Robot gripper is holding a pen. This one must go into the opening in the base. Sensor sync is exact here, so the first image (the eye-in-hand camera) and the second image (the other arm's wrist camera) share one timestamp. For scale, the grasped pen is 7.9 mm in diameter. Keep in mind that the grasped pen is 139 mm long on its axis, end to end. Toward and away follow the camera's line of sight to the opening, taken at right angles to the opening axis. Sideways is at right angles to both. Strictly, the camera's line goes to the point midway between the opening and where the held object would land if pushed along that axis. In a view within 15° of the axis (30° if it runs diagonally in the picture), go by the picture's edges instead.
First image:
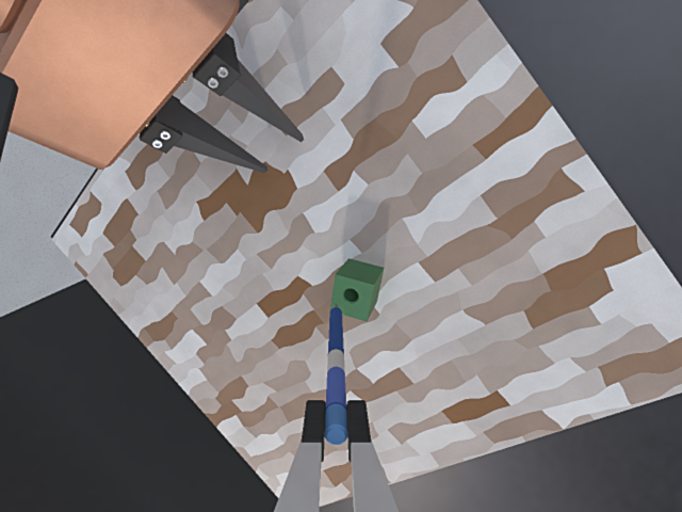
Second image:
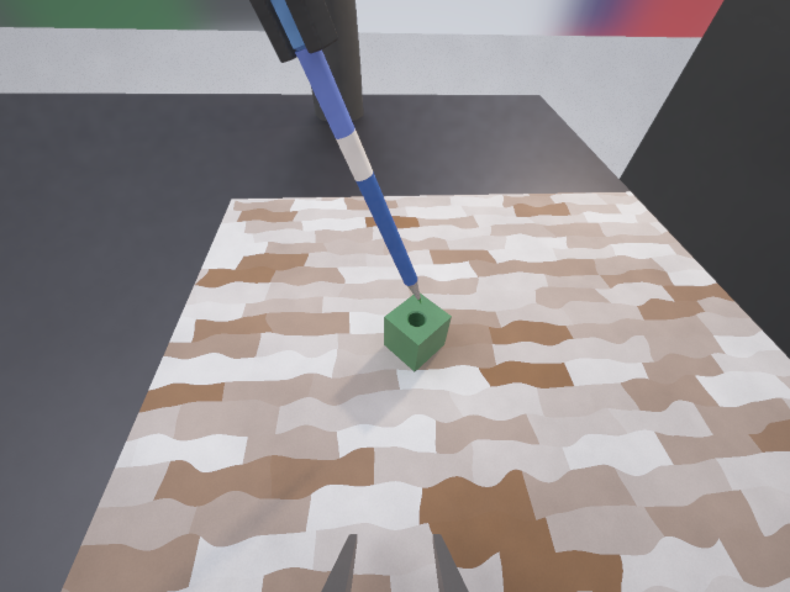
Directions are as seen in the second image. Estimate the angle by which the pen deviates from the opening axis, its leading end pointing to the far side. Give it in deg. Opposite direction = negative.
0

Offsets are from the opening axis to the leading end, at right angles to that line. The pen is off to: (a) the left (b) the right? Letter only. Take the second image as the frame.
b

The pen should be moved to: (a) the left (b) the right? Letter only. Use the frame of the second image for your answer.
a

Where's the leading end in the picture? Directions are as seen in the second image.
(421, 303)

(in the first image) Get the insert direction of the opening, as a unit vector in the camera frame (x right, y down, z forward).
[0.33, -0.36, 0.87]

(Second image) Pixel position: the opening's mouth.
(416, 318)

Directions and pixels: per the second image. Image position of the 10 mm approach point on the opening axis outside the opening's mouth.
(417, 308)

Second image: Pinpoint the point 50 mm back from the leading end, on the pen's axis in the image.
(390, 234)

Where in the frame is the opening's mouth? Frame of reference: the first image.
(350, 295)

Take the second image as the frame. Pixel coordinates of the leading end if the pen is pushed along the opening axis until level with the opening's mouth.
(417, 326)

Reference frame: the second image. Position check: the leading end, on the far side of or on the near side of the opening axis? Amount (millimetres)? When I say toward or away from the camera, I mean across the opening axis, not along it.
near side, 5.4 mm

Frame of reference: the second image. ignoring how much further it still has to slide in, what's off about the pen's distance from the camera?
it's too close

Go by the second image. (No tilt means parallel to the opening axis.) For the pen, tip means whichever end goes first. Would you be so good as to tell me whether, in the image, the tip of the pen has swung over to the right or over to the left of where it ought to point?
It has swung 21° over to the right.

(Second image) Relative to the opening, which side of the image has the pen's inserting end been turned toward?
Right

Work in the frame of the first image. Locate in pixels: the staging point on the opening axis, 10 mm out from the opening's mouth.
(346, 302)

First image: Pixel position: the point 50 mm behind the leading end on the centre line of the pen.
(336, 332)

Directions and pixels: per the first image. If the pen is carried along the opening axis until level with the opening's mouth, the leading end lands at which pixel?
(345, 290)

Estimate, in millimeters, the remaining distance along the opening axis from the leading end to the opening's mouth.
22.2 mm

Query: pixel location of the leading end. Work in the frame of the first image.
(335, 303)
